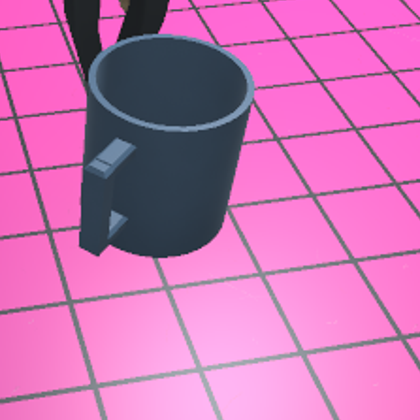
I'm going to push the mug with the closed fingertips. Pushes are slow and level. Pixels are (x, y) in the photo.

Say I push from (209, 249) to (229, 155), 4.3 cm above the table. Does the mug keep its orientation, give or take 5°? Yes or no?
No
